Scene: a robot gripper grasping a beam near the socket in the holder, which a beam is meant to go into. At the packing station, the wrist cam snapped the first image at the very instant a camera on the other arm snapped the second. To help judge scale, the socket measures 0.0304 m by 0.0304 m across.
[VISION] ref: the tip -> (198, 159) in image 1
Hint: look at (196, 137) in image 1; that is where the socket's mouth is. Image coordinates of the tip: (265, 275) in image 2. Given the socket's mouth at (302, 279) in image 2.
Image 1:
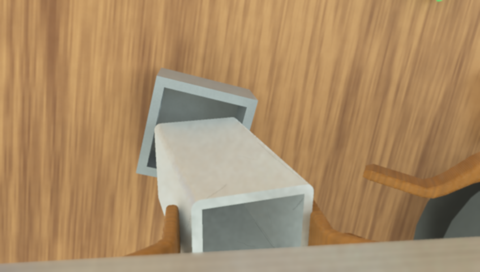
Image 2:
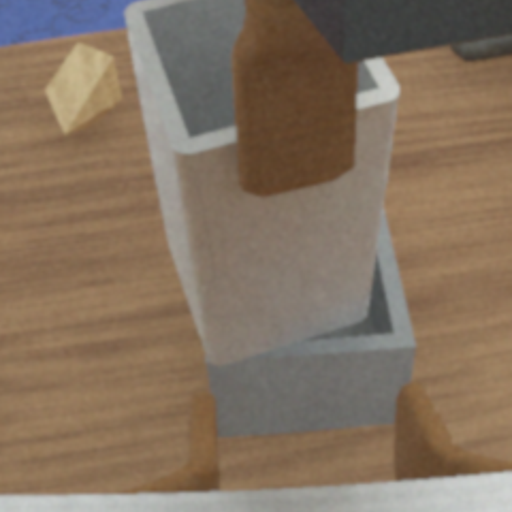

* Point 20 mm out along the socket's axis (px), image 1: (197, 154)
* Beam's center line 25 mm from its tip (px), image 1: (217, 189)
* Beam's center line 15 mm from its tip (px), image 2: (262, 228)
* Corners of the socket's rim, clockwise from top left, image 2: (220, 230), (370, 220), (394, 333), (224, 346)
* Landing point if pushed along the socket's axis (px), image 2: (265, 290)
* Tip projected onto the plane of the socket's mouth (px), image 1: (197, 156)

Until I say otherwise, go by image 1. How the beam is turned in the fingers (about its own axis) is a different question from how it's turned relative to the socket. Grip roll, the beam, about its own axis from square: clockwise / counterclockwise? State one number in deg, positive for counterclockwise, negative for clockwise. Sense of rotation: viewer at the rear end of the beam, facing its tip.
0

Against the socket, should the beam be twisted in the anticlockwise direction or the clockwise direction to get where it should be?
clockwise

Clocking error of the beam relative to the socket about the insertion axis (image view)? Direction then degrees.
CCW 15 deg

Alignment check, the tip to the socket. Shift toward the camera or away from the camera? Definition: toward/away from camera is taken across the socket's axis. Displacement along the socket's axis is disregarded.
Toward

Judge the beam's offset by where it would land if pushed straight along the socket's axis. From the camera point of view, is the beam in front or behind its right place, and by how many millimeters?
Behind, 7 mm

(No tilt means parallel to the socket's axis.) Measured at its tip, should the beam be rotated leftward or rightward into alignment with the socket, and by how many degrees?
Rightward, 12°

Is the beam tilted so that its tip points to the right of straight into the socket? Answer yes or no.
no

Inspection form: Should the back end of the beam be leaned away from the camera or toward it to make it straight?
The back end should be leaned 4° toward the camera.

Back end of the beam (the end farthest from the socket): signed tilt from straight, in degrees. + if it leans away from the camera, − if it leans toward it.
4°

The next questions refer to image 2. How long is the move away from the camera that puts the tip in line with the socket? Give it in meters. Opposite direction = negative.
0.003

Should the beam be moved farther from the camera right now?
Yes

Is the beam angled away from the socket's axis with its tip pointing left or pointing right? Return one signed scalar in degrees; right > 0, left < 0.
-1
